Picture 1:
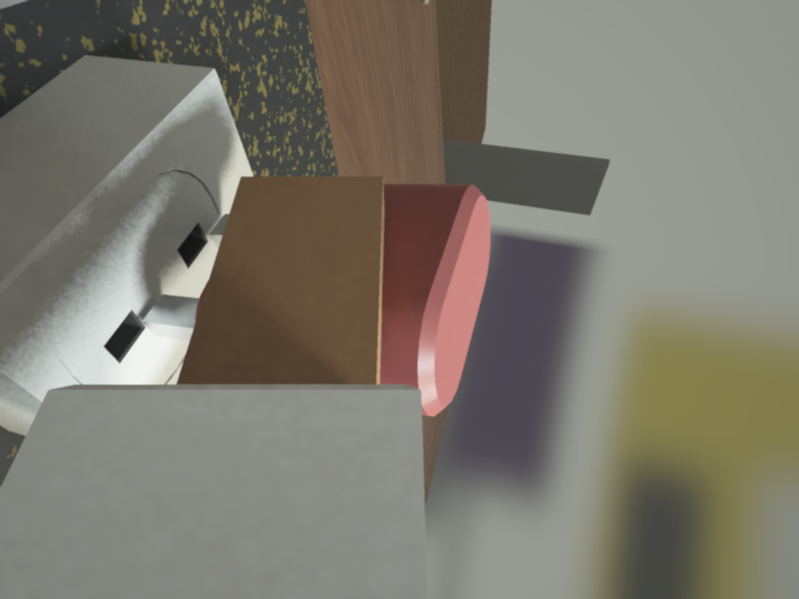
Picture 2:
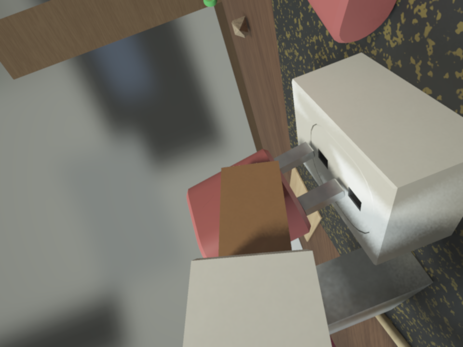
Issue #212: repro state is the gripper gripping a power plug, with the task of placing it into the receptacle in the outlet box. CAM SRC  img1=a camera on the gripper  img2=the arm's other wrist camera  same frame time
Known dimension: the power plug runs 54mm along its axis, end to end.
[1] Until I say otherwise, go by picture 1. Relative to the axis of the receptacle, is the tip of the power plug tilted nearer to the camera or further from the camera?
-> further
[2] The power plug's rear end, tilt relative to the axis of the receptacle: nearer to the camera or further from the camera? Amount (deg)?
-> 8 degrees nearer
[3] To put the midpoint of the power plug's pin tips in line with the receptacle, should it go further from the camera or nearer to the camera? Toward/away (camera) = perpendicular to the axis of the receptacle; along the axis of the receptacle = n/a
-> nearer
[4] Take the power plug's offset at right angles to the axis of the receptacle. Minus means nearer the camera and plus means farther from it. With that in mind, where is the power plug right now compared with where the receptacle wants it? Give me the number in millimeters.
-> +4 mm
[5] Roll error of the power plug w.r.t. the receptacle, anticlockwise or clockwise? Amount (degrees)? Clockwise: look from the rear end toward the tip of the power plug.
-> 1 degree clockwise
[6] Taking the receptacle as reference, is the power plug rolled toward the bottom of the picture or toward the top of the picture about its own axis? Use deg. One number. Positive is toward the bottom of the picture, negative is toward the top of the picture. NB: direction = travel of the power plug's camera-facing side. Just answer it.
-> -1
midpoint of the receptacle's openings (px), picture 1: (161, 287)
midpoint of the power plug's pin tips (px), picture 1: (190, 270)
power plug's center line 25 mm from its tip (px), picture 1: (304, 279)
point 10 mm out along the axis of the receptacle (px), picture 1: (209, 298)
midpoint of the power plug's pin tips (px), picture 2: (324, 166)
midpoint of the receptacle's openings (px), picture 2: (337, 177)
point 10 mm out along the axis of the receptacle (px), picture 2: (312, 187)
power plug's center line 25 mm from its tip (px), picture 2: (266, 196)
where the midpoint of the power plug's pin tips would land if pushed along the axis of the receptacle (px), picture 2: (329, 164)
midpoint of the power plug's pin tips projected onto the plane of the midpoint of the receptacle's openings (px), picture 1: (181, 268)
